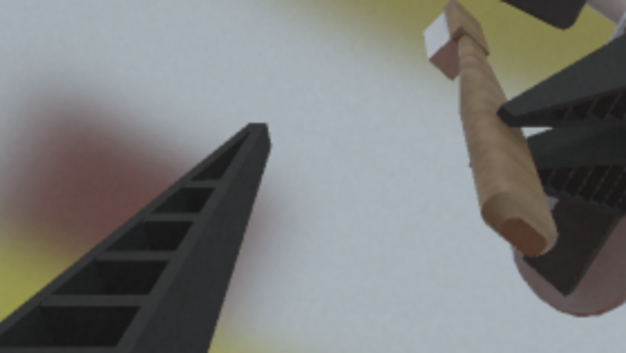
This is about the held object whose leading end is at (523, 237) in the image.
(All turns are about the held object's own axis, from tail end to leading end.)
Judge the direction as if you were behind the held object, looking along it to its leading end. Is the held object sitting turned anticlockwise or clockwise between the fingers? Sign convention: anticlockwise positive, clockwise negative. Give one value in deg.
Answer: 20
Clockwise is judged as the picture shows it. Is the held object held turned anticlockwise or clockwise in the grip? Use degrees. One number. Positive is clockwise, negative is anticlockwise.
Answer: 20
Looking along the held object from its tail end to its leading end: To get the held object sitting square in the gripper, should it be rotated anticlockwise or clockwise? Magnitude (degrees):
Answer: Clockwise, 20 deg
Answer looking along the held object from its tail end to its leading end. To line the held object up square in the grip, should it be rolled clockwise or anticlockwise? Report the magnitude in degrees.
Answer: Clockwise, 20 deg
